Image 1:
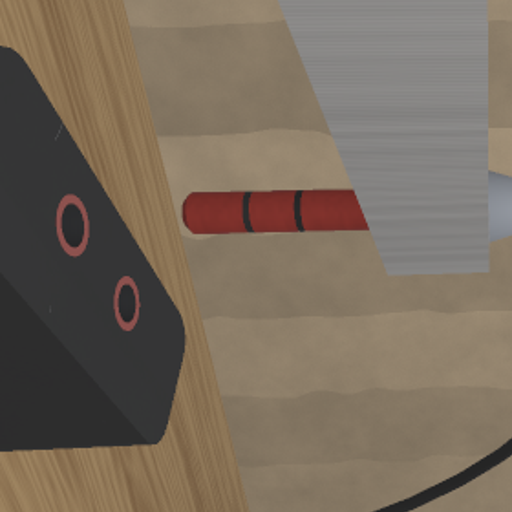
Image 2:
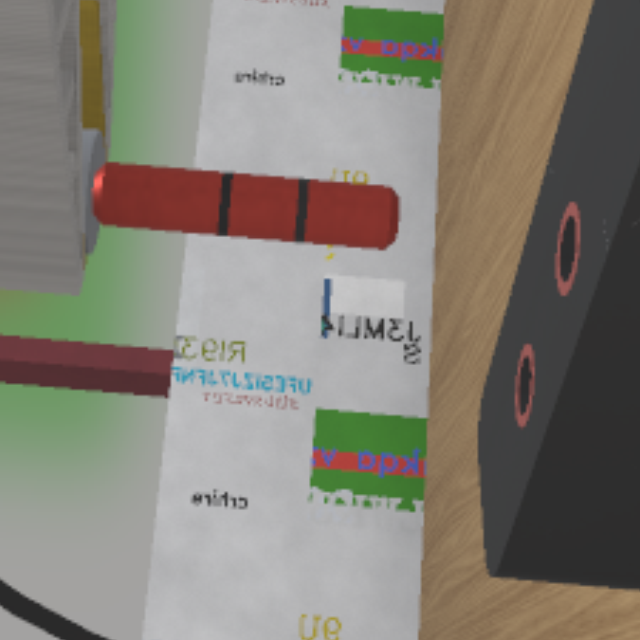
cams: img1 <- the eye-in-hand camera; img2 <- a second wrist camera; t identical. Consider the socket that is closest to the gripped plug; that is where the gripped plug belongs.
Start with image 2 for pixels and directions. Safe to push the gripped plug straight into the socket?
Not yet. Move the gripped plug 1.5 mm down in the image and 1.4 mm farther from the camera. Then push it straight in.
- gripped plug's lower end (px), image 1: x=187, y=213
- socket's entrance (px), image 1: x=72, y=225
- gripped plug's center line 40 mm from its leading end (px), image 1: x=454, y=207
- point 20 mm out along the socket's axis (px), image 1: x=209, y=222
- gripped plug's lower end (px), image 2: x=396, y=219
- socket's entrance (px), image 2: x=568, y=248
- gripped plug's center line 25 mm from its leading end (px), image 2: x=145, y=197
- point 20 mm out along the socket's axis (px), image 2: x=368, y=231
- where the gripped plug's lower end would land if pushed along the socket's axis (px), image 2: x=573, y=234
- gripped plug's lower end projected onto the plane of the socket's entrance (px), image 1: x=66, y=216

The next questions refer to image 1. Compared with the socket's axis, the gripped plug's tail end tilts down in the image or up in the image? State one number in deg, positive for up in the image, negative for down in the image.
0
